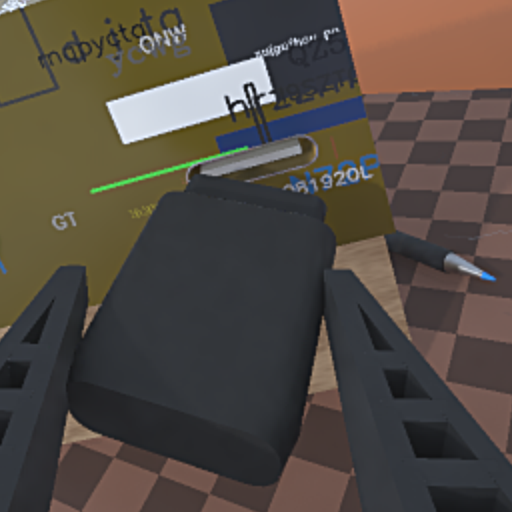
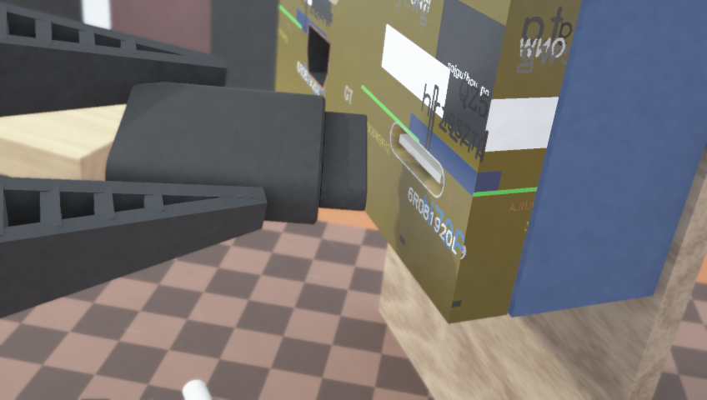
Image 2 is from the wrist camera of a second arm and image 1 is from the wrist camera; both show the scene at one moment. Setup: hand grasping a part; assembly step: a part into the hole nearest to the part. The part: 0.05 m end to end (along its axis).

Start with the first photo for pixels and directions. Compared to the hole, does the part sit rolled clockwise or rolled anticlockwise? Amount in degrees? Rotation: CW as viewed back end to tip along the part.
17.8° clockwise
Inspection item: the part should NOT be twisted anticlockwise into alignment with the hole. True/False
False
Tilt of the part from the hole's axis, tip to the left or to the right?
right
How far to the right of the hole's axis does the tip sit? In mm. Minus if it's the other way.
0.1
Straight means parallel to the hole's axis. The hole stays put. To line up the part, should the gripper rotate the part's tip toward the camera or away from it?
Rotate the tip 3.1° away from the camera.
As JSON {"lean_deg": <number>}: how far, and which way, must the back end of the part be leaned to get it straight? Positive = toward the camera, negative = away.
{"lean_deg": 3.1}
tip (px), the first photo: [256, 196]
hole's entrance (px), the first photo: [251, 164]
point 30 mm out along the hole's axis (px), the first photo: [264, 258]
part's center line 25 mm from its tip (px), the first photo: [219, 291]
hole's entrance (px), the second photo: [415, 157]
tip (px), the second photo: [365, 161]
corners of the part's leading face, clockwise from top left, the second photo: [367, 109], [367, 194], [363, 217], [364, 131]
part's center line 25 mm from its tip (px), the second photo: [246, 151]
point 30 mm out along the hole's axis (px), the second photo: [281, 166]
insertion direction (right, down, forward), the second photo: [0.93, -0.08, 0.35]
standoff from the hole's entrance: 11.7 mm
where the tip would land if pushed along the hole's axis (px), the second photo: [415, 157]
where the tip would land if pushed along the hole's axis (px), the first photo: [251, 164]
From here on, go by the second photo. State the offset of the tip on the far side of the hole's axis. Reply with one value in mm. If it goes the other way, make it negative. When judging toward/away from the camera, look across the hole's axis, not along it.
-0.1
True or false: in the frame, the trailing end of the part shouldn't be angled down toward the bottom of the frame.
False
